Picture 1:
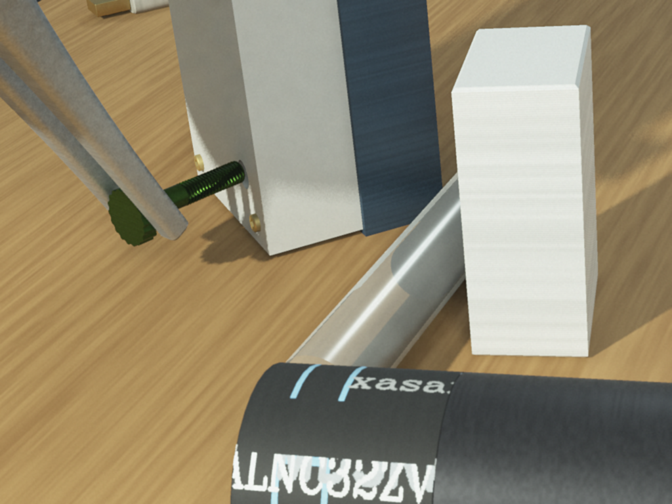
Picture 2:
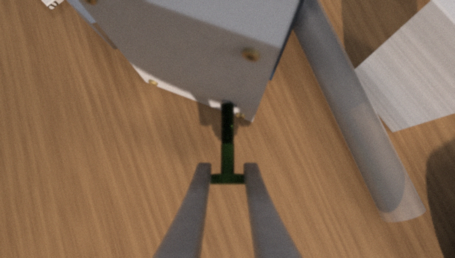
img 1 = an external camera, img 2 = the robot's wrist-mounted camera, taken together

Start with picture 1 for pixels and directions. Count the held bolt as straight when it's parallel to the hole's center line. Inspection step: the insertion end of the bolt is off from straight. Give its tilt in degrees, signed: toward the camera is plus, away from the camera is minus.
-20°

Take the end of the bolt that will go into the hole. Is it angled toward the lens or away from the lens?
Away from the lens

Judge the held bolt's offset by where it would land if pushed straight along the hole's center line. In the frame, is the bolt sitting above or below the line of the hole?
Above

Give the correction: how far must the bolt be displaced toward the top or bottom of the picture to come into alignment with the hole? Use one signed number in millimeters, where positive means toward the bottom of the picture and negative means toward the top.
+1 mm

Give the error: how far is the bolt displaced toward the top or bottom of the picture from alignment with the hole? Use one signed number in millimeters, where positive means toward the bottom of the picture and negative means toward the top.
-1 mm

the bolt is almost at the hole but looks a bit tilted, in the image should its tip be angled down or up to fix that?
its tip should be angled down.

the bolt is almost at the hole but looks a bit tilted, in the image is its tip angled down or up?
its tip is angled up.

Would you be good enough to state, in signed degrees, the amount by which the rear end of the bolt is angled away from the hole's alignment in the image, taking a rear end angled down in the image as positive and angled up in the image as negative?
+6°
